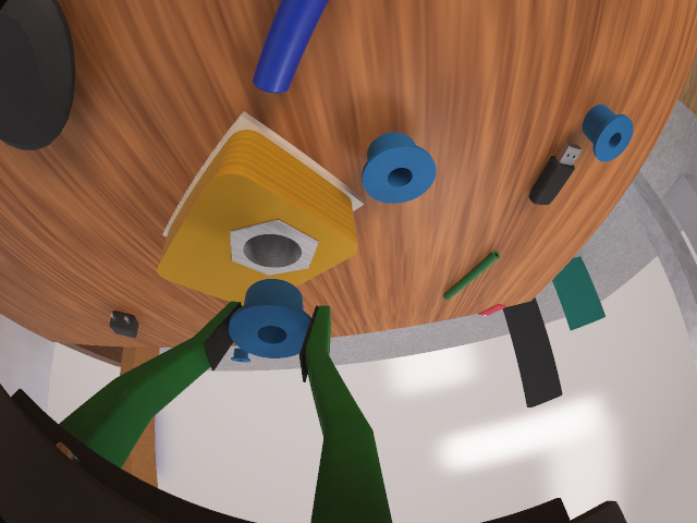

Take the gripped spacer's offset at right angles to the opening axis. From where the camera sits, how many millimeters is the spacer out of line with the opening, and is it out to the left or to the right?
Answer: 2 mm, to the right
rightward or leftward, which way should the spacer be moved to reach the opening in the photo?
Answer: leftward
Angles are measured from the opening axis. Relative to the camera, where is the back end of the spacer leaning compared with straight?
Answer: Toward the camera
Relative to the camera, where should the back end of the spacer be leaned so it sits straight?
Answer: Away from the camera
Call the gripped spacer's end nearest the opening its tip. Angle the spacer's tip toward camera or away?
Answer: toward
